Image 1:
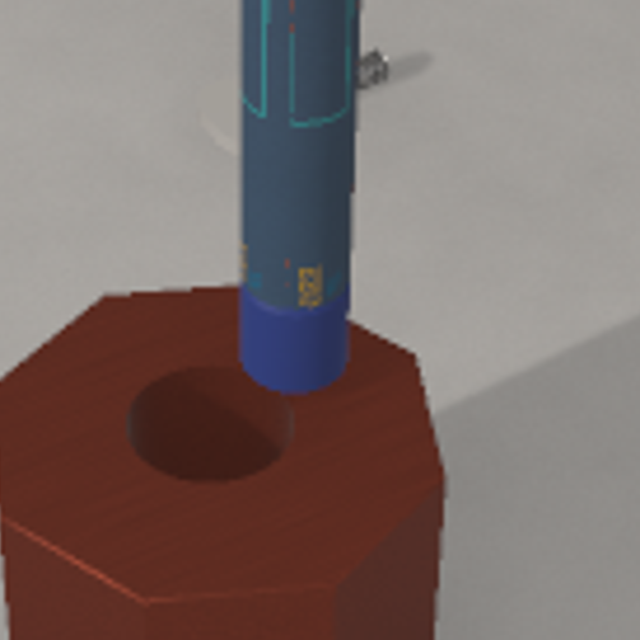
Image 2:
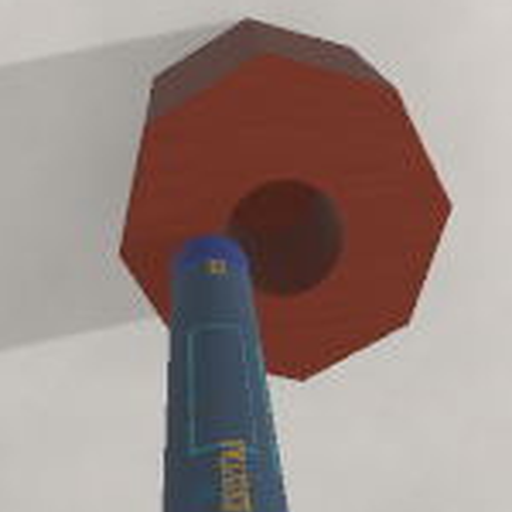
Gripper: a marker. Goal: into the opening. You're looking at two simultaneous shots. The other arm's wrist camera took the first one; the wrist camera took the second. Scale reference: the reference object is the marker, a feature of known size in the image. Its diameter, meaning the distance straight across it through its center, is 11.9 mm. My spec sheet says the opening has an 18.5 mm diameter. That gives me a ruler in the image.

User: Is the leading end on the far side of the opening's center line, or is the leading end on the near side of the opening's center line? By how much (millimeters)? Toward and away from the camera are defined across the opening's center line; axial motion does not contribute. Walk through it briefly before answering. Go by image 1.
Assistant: Image 1: leading end at [294, 363], opening at [210, 423]
Image 2: leading end at [210, 269], opening at [284, 239]
Let g be the gap along the axis, d the offset away from image 1's camera, and s the offset to the right in image 1
s ≈ 9.3 mm
In image 1 it looks 6.5 mm out along the axis: 0.72 g + 0.69 d - 0.02 s = 6.5
In image 2 it looks -12.3 mm across the axis (right is positive): -0.63 d - 0.78 s = -12.3
Solving: g = 1.6 mm, d = 8.0 mm
Final answer: 8.0 mm to the far side

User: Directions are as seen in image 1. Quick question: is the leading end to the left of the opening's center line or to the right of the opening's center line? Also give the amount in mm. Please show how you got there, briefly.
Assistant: Leading end at [294, 363], opening at [210, 423]
Gap along the axis ≈ 1.5 mm
Pushed straight in, it lands at [293, 373]
Its miss has a component of 83.4 px right
Scale that way ≈ 9.02 px/mm
Offset = 83.4 / 9.02 = 9.2 mm
Final answer: 9.2 mm right
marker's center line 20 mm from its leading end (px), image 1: [296, 222]
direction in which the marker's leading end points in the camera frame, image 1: [-0.02, 0.69, 0.73]
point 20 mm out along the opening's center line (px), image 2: [296, 284]
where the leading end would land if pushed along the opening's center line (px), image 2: [209, 266]
